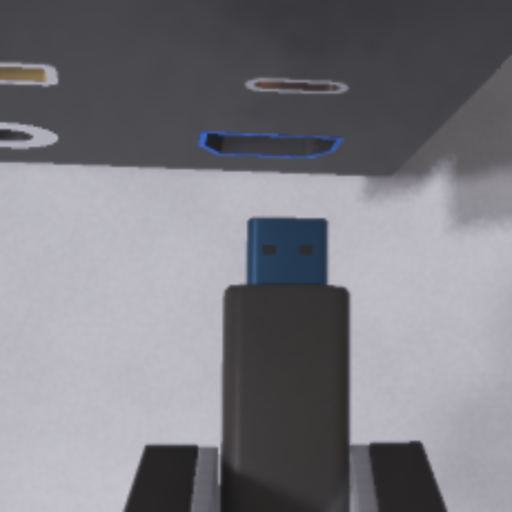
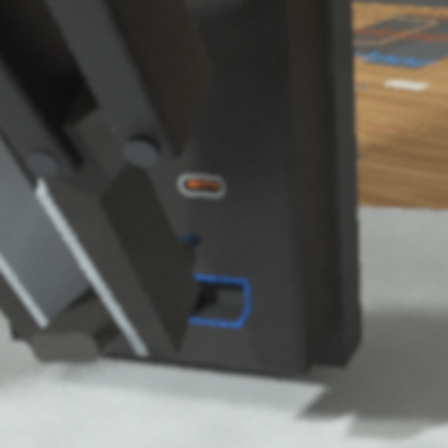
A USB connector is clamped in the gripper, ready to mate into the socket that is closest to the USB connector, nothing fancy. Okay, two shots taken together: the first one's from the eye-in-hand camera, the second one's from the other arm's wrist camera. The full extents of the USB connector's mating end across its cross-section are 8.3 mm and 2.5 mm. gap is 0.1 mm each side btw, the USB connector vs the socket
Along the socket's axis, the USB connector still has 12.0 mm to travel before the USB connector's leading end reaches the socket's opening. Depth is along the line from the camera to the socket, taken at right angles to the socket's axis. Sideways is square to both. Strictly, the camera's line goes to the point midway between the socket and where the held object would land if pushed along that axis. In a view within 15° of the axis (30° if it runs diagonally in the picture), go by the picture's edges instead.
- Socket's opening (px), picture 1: [297, 85]
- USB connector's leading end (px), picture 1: [287, 219]
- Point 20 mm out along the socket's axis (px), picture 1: [294, 289]
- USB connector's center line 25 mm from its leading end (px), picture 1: [285, 467]
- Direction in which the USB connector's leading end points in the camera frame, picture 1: [0.01, -0.98, 0.22]
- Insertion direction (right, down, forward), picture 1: [0.01, -0.98, 0.22]
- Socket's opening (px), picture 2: [202, 185]
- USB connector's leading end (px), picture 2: [181, 240]
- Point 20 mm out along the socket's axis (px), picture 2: [160, 221]
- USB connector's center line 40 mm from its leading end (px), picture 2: [84, 330]
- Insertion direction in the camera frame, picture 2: [0.40, -0.45, 0.80]
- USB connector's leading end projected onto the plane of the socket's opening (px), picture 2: [205, 218]
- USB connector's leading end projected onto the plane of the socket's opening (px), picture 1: [289, 104]

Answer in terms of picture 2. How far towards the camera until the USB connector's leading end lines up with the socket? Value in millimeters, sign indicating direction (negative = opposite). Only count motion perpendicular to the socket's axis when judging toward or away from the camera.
4.4

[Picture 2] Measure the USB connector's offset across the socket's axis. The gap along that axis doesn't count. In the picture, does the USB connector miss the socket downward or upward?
It misses downward in the picture.

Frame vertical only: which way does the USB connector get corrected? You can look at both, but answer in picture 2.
Toward the top

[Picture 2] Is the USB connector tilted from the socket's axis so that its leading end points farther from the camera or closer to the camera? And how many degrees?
0°

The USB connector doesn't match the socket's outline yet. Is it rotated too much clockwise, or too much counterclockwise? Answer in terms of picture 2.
It's rotated too much counterclockwise.

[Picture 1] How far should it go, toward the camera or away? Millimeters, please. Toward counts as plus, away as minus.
+6.8 mm

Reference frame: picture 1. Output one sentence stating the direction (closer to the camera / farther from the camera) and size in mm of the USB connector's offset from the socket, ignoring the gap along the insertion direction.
The USB connector is 6.8 mm farther from the camera.
